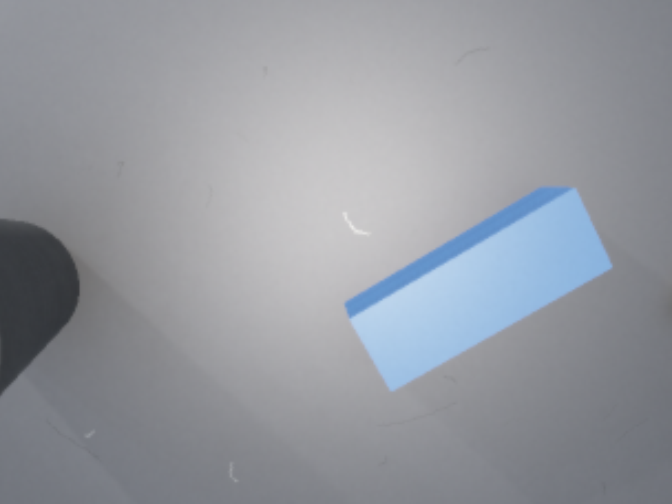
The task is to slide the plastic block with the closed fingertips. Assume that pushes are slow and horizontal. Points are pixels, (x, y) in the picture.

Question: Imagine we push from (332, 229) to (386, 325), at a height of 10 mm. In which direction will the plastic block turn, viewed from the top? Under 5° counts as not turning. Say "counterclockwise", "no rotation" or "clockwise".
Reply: counterclockwise
